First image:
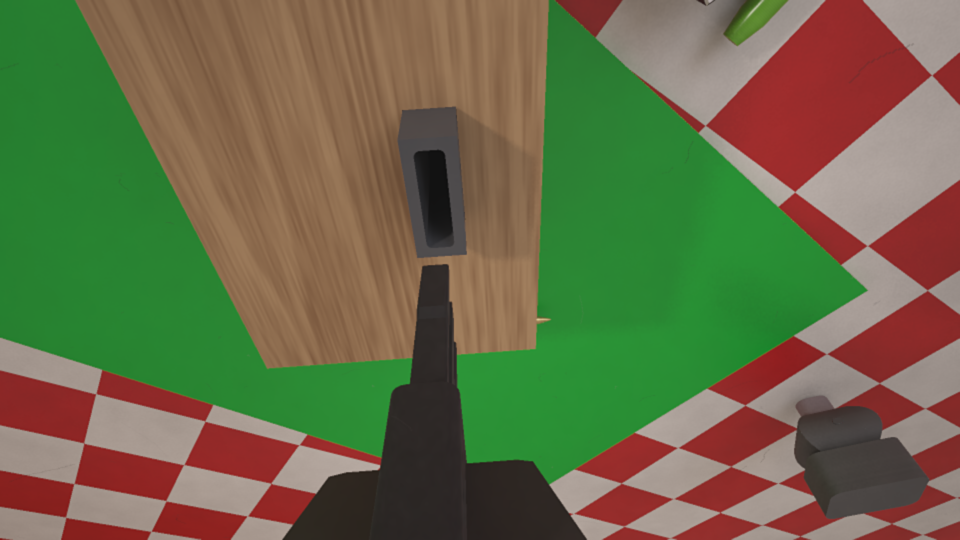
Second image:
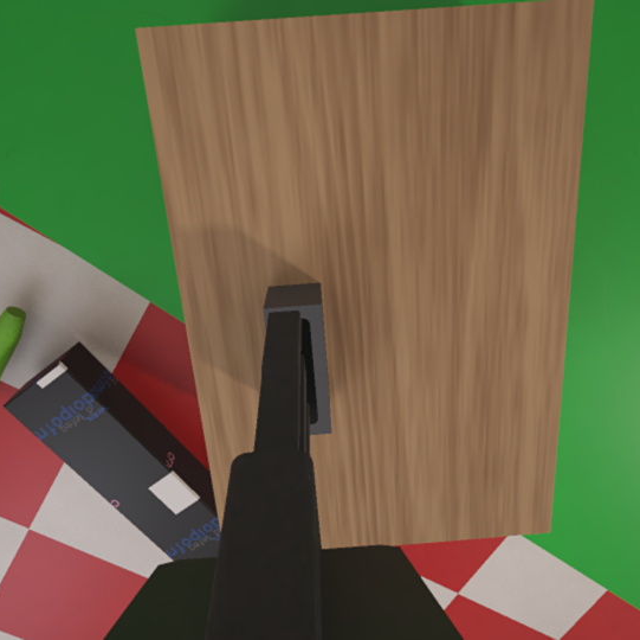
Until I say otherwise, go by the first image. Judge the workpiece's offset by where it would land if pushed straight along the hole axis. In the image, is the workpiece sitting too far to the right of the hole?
Yes
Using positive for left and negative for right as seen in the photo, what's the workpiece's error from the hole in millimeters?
-1.3 mm
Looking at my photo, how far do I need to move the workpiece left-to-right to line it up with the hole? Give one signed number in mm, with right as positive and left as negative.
-1.3 mm
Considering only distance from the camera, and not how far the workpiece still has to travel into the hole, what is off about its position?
It is too far from the camera
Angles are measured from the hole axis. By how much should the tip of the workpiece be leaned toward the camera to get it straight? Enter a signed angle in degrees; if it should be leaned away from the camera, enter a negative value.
10°
